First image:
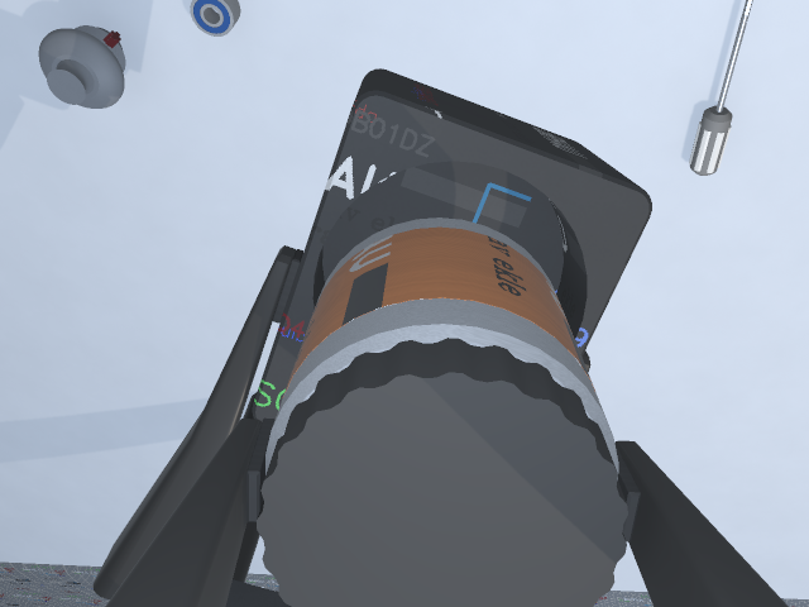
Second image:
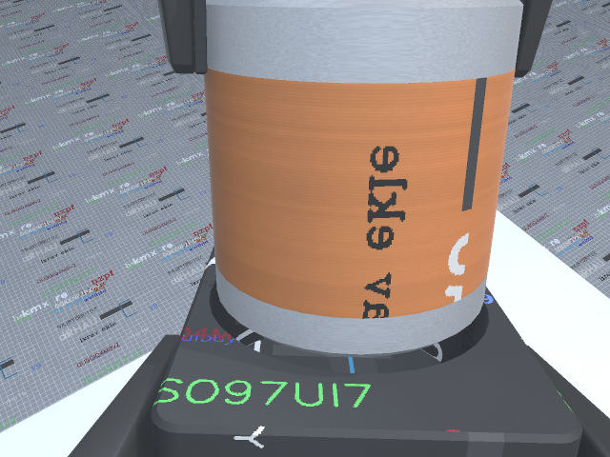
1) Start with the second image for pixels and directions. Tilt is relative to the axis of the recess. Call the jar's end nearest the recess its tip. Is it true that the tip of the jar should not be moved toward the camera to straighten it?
No

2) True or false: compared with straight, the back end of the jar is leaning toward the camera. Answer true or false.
true

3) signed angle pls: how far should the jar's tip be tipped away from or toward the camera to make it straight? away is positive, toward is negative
-2.6°

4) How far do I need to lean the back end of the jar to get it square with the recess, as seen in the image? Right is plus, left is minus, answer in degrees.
1.8°

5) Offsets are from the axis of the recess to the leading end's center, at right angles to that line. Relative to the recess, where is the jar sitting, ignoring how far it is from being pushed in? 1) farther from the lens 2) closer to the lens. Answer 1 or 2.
2
